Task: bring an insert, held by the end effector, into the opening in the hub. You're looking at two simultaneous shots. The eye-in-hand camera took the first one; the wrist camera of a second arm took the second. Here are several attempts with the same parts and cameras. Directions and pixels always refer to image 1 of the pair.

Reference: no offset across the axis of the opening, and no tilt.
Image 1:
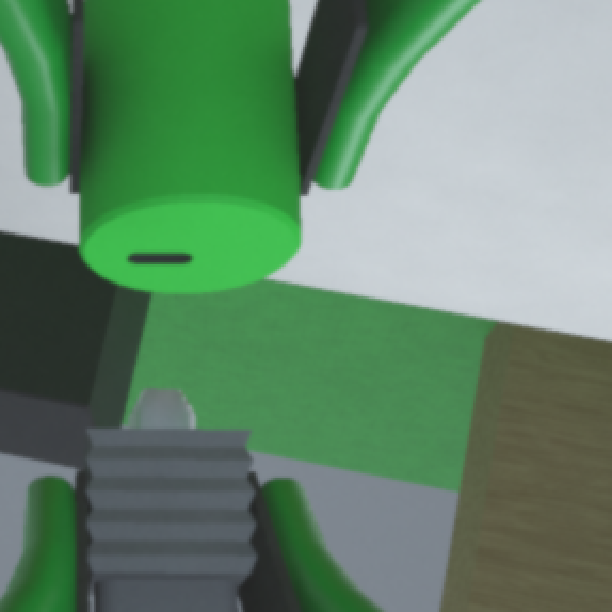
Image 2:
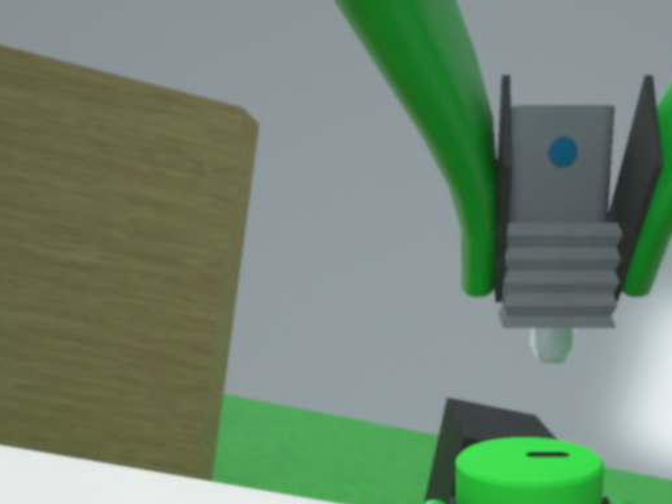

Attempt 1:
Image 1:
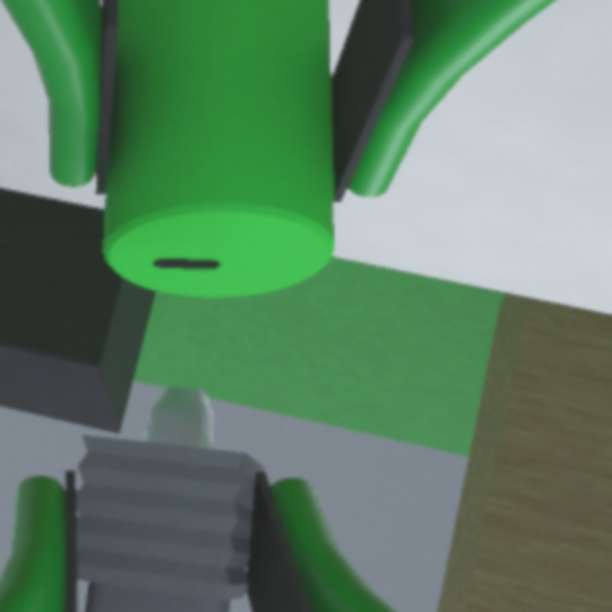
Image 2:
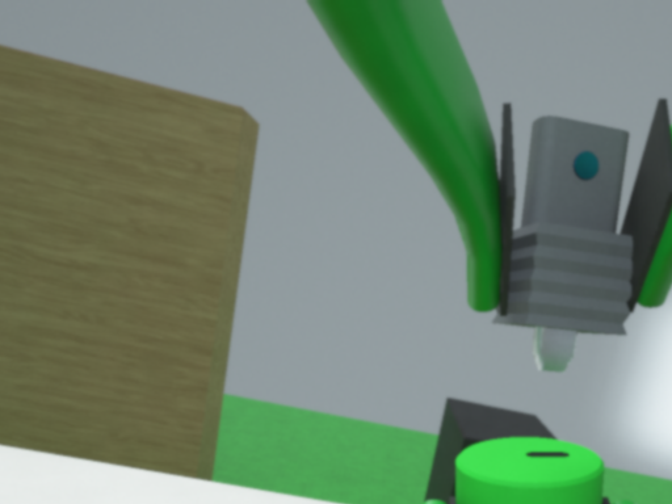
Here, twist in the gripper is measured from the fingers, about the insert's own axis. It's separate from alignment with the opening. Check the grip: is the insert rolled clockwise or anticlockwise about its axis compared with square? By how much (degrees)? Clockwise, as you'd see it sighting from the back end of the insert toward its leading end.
anticlockwise, 17 deg
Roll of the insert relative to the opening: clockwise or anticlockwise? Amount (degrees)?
anticlockwise, 16 deg
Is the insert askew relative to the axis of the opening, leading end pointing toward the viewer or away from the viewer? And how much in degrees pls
toward, 9 deg
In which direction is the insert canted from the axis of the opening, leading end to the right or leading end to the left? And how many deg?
right, 7 deg
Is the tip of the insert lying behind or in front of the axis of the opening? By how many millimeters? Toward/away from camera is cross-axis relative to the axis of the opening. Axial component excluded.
0 mm
